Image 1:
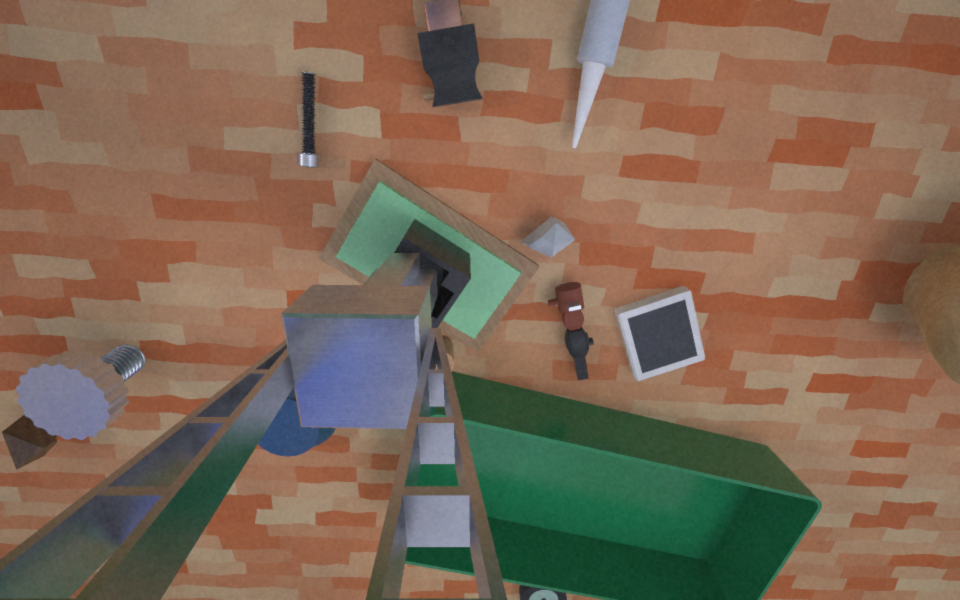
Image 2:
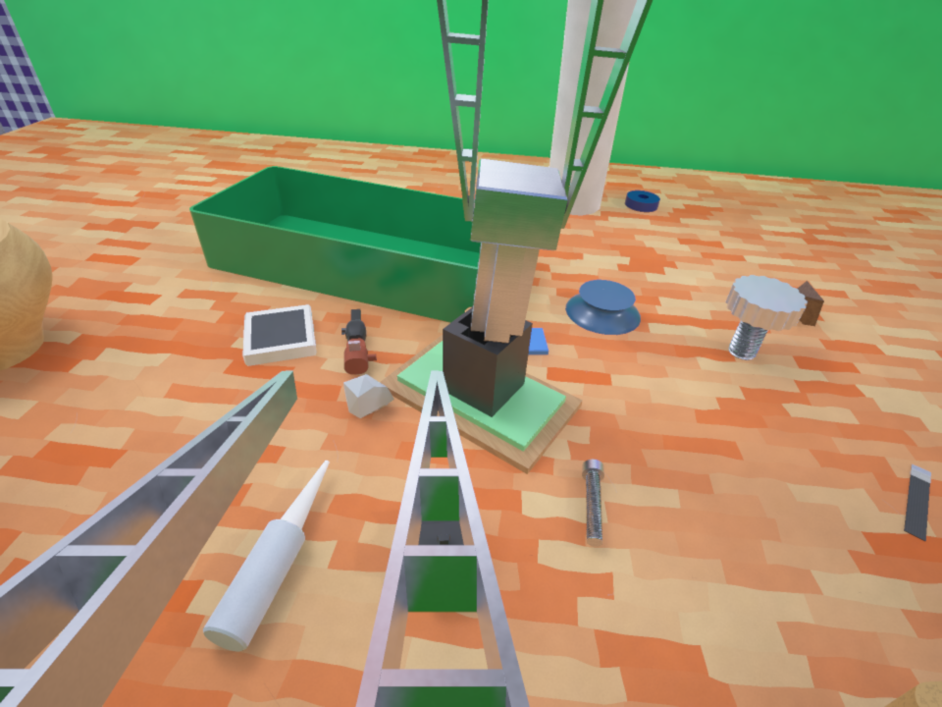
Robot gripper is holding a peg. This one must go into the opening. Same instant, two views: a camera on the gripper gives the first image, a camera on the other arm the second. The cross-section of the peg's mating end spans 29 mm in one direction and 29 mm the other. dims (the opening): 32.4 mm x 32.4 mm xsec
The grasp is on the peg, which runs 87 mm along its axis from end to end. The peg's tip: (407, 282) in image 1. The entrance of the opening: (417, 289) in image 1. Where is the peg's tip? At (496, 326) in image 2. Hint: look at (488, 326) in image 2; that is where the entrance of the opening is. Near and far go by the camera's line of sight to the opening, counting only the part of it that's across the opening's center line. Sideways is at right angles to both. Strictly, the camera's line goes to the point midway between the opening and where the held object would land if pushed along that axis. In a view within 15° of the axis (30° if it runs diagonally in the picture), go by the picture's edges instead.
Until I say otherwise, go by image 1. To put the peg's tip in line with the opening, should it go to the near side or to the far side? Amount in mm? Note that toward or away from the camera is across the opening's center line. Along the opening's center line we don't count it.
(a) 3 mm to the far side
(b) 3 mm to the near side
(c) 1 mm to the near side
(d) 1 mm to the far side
a

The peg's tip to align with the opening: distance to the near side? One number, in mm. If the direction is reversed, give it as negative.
-3

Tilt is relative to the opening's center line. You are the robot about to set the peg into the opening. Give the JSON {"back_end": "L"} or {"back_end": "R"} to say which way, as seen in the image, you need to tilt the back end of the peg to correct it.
{"back_end": "R"}

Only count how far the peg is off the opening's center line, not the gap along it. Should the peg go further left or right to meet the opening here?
right

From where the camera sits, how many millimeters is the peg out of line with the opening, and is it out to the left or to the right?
6 mm, to the left

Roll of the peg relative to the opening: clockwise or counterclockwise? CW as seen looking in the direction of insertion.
Counterclockwise

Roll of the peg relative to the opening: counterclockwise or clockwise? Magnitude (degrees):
Counterclockwise, 33.6 degrees

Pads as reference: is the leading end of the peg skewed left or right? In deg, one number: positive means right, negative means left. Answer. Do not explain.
2.2

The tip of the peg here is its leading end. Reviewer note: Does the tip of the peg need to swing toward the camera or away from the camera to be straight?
The tip needs to swing 2.8° away from the camera.

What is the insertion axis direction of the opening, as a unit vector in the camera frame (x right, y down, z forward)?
[-0.03, -0.34, 0.94]

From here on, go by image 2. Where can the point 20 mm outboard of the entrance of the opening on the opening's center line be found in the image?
(490, 297)

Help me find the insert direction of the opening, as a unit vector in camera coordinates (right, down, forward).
[-0.05, 0.79, 0.61]

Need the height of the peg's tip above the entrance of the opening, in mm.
4 mm

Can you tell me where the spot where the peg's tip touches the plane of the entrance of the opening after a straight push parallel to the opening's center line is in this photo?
(496, 331)

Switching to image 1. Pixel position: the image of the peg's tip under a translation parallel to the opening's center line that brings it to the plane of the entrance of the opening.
(407, 279)
